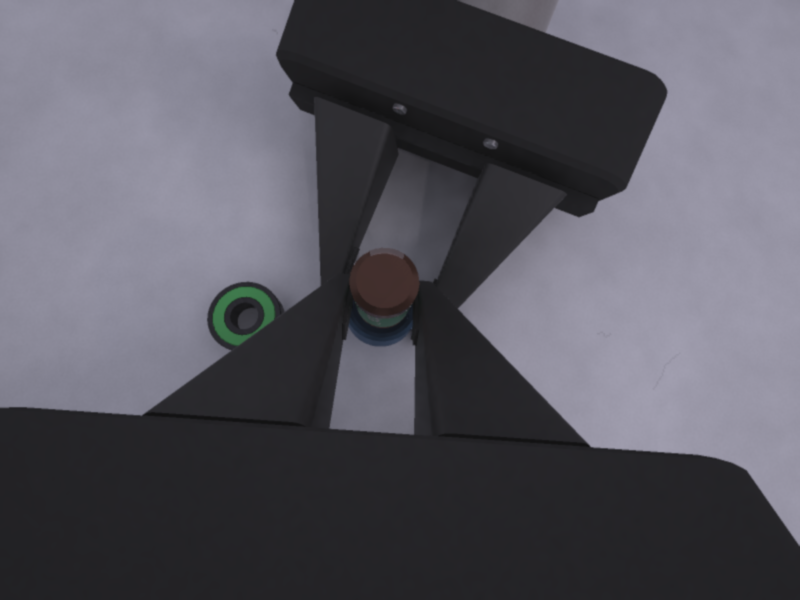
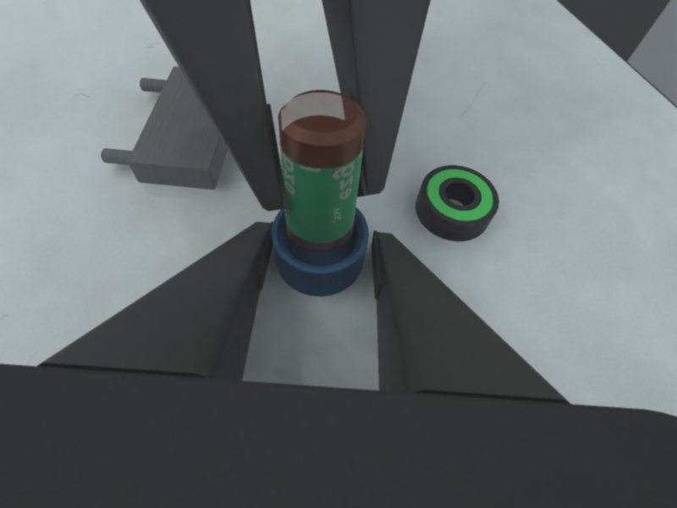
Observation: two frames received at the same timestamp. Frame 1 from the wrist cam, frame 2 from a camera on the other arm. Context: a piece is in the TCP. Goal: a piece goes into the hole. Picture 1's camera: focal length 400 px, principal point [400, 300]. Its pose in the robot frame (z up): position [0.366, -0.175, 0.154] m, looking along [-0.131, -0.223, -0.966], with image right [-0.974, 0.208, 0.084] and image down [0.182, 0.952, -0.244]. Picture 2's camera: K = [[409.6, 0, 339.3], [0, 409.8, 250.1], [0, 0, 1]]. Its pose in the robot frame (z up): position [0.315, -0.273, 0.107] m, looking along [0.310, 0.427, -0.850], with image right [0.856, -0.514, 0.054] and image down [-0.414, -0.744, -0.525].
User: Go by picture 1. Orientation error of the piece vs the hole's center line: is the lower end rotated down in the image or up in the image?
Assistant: up
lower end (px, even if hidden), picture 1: [382, 302]
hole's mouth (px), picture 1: [382, 303]
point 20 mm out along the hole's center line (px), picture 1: [384, 289]
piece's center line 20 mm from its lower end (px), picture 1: [383, 293]
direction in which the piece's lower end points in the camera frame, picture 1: [-0.05, 0.16, 0.99]
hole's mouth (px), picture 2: [320, 230]
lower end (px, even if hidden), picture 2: [319, 229]
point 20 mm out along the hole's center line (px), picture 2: [321, 189]
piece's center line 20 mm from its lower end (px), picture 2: [320, 182]
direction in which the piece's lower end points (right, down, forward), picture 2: [-0.05, 0.60, 0.80]
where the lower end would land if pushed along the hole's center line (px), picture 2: [319, 231]
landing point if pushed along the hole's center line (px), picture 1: [382, 303]
